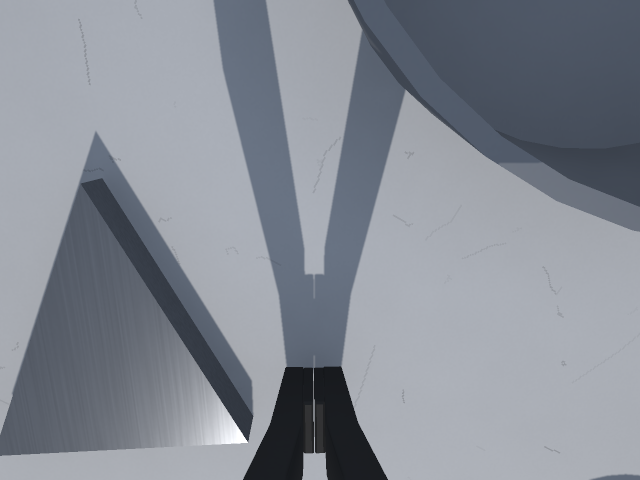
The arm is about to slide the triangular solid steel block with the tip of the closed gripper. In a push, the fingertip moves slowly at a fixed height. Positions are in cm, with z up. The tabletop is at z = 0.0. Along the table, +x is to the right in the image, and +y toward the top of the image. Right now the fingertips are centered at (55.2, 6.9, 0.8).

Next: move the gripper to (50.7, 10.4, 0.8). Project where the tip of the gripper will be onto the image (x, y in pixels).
(126, 262)

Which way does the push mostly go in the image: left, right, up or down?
left

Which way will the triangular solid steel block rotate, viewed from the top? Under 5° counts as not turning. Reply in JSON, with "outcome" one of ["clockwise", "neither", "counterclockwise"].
{"outcome": "counterclockwise"}
